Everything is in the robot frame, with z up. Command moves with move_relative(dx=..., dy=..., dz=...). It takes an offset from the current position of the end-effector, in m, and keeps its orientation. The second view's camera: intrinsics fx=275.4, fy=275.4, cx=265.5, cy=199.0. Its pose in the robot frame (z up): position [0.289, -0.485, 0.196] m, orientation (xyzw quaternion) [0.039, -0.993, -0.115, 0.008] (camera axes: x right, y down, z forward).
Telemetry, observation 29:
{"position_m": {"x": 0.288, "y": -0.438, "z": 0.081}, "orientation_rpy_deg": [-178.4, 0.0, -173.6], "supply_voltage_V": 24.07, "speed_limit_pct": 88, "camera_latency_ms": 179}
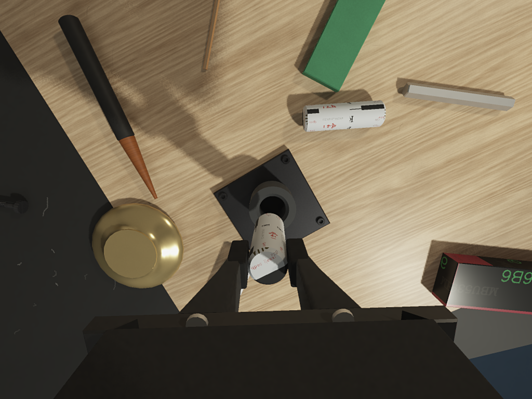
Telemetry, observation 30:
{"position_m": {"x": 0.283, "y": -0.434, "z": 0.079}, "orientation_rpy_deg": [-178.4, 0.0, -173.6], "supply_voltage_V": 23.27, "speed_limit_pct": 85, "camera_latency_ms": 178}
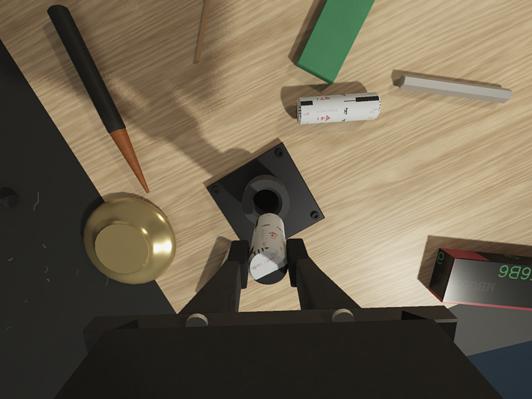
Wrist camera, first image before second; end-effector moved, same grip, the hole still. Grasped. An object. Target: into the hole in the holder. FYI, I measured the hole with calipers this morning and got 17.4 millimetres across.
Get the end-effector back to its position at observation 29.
move_relative(dx=0.005, dy=-0.004, dz=0.002)
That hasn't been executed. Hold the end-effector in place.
move_relative(dx=0.000, dy=0.000, dz=0.000)
